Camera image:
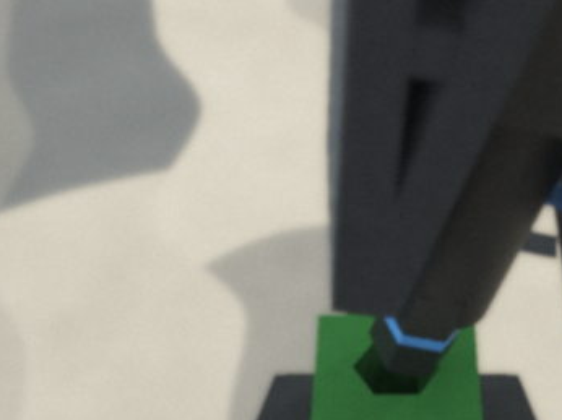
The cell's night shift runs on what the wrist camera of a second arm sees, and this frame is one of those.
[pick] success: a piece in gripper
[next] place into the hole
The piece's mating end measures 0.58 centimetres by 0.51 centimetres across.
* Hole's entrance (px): (396, 366)
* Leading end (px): (405, 349)
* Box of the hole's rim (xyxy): [354, 339, 438, 395]
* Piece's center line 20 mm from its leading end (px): (494, 164)
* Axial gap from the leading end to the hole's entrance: 0.9 mm
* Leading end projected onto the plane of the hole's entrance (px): (405, 359)
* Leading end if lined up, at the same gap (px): (396, 357)

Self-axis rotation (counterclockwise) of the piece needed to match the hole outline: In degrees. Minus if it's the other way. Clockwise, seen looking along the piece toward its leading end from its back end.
1

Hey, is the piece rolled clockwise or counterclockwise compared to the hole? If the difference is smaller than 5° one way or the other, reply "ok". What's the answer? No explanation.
ok

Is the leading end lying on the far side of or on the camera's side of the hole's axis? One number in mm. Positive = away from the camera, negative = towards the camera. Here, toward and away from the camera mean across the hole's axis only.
0.7

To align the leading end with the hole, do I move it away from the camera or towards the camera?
Towards

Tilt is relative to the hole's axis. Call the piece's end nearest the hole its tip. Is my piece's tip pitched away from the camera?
Yes.

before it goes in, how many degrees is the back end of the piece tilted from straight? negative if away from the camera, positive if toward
+11°

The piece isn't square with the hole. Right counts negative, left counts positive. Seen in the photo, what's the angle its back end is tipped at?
-15°

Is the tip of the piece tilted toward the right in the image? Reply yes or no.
no
